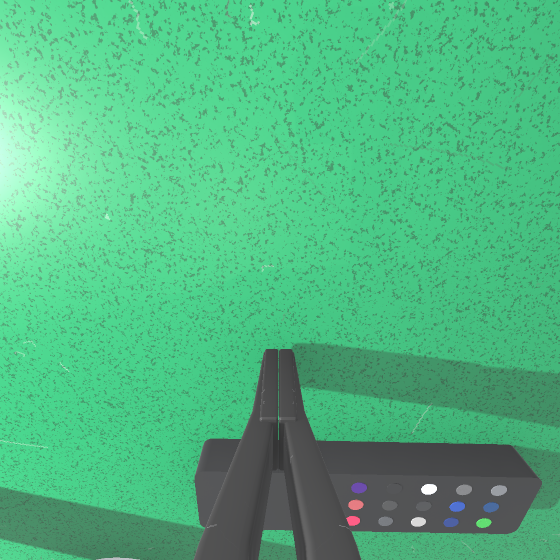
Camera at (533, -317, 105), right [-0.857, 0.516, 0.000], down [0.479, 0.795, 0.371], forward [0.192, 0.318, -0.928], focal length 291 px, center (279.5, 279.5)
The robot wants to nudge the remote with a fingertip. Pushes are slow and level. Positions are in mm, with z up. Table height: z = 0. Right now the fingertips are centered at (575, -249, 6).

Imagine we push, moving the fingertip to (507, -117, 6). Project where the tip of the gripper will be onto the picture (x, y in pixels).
(524, 494)

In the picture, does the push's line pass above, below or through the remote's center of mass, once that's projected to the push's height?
Above it

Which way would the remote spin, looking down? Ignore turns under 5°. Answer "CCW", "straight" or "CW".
CW

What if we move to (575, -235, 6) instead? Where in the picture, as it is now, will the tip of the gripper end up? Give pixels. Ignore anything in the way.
(295, 394)

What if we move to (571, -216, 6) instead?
(324, 418)
